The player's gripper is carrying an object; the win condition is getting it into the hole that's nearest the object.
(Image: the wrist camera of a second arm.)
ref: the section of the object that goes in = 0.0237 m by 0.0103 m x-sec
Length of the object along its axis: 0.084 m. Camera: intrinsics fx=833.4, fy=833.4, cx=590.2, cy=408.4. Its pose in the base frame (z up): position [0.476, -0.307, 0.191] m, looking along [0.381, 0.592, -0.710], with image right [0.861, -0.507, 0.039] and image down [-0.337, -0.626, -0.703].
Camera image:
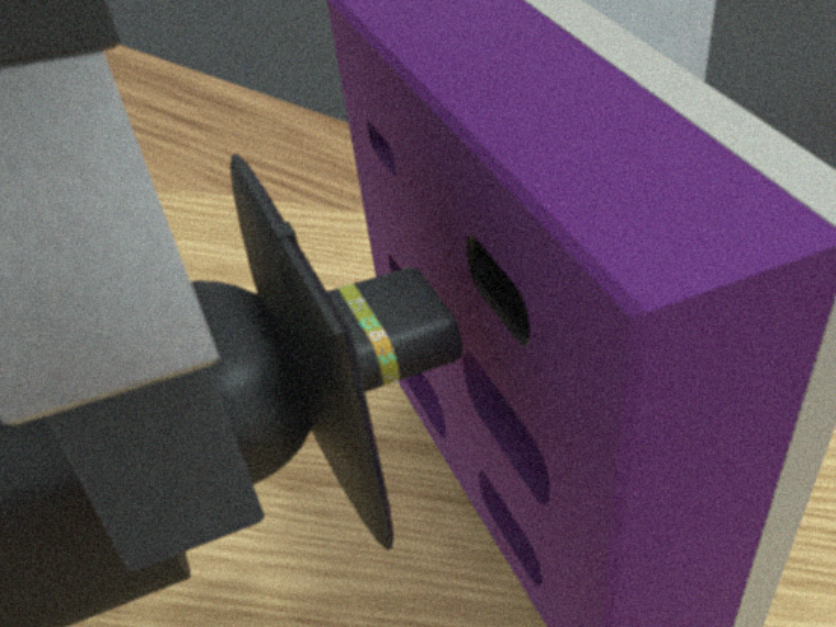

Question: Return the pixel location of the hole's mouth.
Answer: (496, 289)
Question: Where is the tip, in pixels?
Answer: (437, 311)
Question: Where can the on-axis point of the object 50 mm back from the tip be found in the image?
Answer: (156, 400)
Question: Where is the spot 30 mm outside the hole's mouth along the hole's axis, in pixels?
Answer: (335, 340)
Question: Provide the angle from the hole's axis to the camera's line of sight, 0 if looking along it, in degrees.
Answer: 71 degrees
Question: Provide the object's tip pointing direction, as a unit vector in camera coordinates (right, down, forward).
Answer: [0.86, -0.34, 0.38]
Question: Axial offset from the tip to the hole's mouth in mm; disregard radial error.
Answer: 9.1 mm
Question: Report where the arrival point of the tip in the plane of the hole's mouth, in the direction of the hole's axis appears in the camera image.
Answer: (481, 297)
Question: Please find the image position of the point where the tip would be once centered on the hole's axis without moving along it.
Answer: (450, 304)
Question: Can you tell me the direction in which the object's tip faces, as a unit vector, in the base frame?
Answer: [1.00, 0.00, 0.00]
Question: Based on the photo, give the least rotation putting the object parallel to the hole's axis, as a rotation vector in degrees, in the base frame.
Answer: [0, 0, 0]
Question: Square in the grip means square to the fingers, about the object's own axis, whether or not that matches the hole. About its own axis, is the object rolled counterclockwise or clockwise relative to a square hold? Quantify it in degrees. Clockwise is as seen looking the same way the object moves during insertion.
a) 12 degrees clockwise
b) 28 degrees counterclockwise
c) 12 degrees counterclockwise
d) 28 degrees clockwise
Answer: a
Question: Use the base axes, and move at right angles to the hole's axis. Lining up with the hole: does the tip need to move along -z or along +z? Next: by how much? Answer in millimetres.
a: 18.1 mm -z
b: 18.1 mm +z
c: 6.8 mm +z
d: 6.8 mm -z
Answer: c
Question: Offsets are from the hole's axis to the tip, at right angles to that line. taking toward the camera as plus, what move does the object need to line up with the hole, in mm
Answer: +9.9 mm
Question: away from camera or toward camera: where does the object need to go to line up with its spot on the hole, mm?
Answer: toward camera, 9.9 mm
